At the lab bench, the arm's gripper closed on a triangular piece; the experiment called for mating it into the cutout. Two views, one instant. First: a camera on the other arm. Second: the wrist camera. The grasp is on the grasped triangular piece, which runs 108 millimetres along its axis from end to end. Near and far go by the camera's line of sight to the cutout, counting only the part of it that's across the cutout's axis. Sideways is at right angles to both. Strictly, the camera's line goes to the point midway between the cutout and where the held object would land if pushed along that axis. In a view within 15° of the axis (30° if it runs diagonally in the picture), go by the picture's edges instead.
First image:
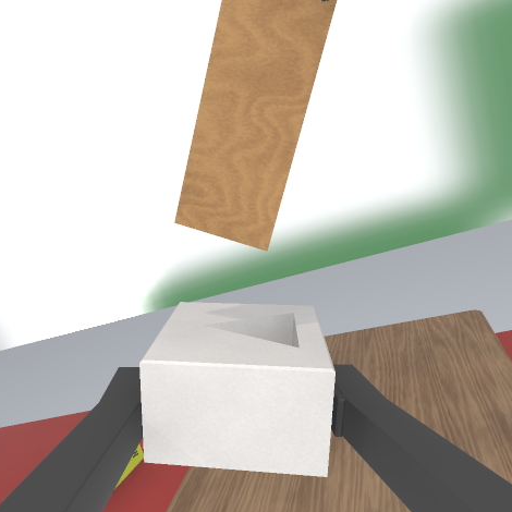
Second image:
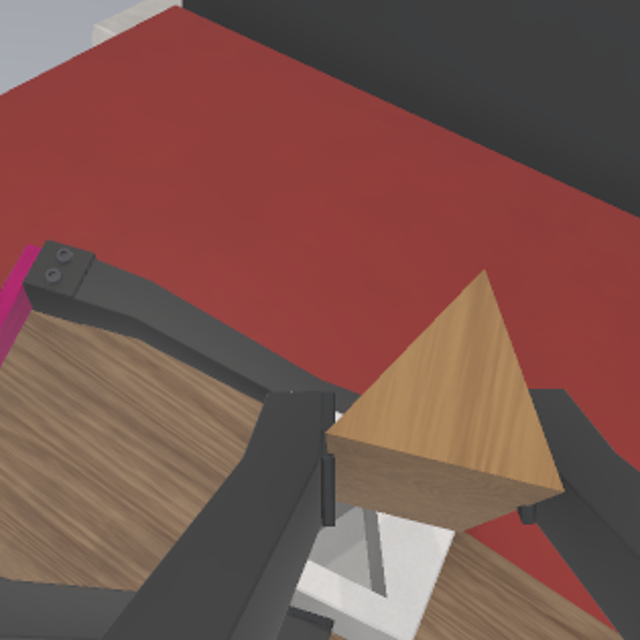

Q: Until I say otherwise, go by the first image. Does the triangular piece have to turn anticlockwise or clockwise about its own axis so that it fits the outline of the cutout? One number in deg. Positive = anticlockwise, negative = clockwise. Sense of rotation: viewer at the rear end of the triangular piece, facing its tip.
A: -11

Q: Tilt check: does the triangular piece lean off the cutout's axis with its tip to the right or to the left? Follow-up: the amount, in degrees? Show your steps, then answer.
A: Tip at (230, 235)
50 mm back along its center line: (273, 62)
If it were straight, that would be at (232, 58)
The difference has a component of 41.7 px to the right
At about 3.56 px/mm, that's 41.7 / 3.56 = 11.7 mm
Its rear end leans asin(11.7 / 50) = 14° that way, so its tip points to the left
Final answer: Left, 14°

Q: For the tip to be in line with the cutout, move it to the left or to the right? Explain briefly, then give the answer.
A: Tip at (230, 235), cutout at (264, 327)
Gap along the axis ≈ 27.1 mm
Pushed straight in, it lands at (229, 317)
Its miss has a component of 34.7 px to the left
Scale that way ≈ 3.15 px/mm
Offset = 34.7 / 3.15 = 11.0 mm
Final answer: Right

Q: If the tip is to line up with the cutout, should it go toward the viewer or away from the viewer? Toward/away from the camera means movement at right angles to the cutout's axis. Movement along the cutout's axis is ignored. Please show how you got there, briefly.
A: The first image: tip at (230, 235), cutout at (264, 327)
The second image: tip at (404, 479), cutout at (343, 536)
Let g be the gap along the axis, d the offset away from the first image's camera, and s the offset to the right in the first image
s ≈ -11.0 mm
In the first image it looks 28.4 mm out along the axis: 0.95 g + 0.32 d + 0.01 s = 28.4
In the second image it looks 9.5 mm across the axis (right is positive): 1.0 d - 0.06 s = 9.5
Solving: g = 27.0 mm, d = 8.8 mm
Final answer: Toward
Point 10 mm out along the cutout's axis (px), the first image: (265, 296)
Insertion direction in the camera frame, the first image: [0.01, 0.96, 0.29]
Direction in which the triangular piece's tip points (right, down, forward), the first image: [-0.22, 0.93, 0.30]
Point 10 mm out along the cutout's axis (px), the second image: (347, 525)
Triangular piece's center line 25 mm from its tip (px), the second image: (411, 467)
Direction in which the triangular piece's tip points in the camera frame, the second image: [-0.01, 0.32, 0.95]
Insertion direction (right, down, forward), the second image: [-0.10, 0.51, 0.85]
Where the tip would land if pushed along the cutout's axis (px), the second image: (389, 511)
